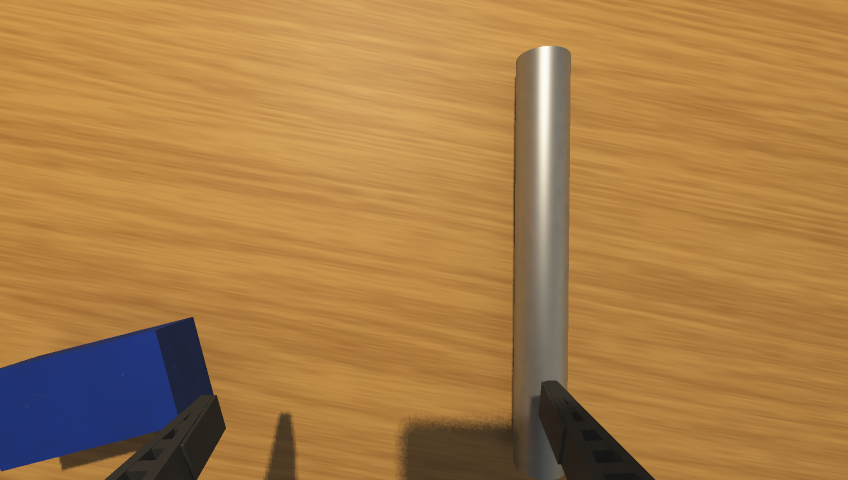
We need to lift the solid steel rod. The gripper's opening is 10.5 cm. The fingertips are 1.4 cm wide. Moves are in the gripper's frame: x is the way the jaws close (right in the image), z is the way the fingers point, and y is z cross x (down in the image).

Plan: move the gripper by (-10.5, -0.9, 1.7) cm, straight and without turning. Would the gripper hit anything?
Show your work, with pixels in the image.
Path of the gripper's tip: (381, 404) to (90, 361)
Height above the table: 5.1 cm to 3.8 cm
Nothing is in the way.
Answer: No
